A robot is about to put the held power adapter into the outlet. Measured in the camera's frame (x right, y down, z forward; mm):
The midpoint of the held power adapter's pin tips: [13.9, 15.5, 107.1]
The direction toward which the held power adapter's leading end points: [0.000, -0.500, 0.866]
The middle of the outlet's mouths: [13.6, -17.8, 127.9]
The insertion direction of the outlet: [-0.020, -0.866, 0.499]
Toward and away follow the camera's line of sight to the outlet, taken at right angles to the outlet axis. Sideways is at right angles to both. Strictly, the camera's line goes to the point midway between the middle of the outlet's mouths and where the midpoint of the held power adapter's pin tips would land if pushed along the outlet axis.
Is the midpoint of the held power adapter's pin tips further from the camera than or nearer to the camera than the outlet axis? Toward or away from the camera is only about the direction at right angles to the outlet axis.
nearer

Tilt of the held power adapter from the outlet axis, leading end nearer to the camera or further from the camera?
further

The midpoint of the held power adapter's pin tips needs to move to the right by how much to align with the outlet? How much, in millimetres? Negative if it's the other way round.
0.2

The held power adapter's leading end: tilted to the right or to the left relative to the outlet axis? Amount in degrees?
3° left
